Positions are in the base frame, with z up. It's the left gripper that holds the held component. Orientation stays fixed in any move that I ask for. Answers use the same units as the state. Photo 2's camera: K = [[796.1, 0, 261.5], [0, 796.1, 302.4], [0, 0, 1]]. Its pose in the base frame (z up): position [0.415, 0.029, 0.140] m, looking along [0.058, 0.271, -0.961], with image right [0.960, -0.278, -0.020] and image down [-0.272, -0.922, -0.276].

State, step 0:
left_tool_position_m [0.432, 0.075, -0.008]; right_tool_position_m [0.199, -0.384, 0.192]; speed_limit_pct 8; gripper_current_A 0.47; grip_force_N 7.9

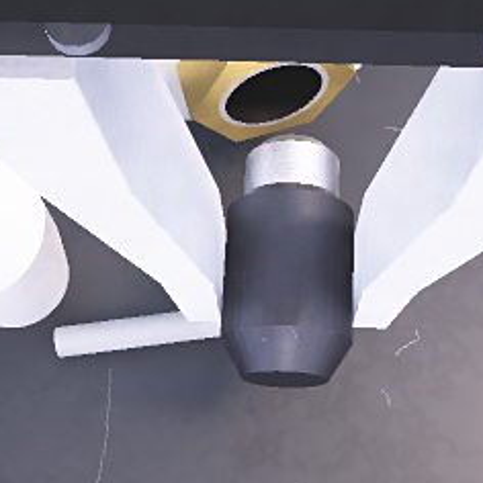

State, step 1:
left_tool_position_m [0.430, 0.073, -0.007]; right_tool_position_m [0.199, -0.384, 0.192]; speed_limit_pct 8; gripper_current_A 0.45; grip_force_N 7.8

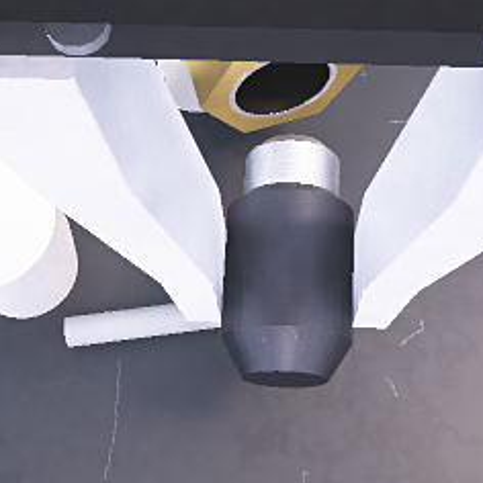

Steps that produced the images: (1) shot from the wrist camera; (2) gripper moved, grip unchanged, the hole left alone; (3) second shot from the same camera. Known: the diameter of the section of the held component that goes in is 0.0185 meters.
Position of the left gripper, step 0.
[0.432, 0.075, -0.008]
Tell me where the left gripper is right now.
[0.430, 0.073, -0.007]
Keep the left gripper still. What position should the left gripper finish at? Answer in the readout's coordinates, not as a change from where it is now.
[0.430, 0.073, -0.007]
